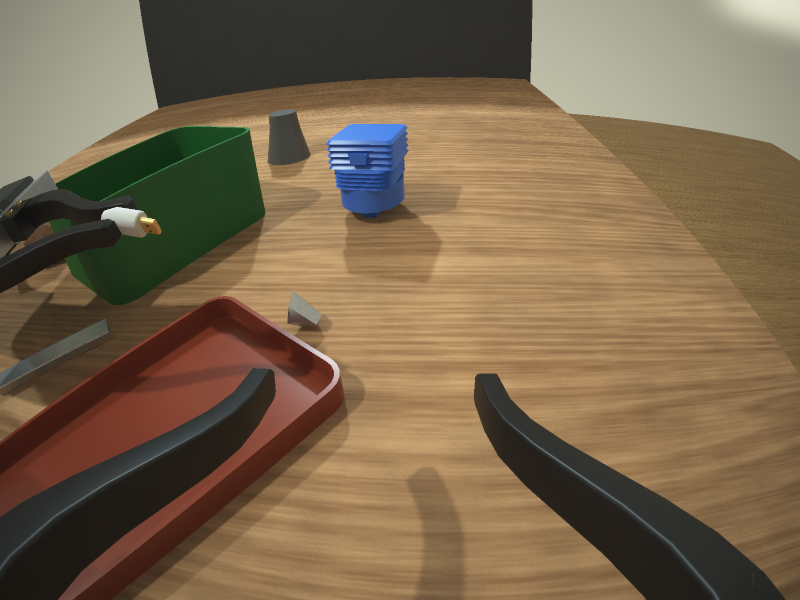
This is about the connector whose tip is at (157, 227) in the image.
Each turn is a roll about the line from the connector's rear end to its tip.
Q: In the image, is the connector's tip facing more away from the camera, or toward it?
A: toward
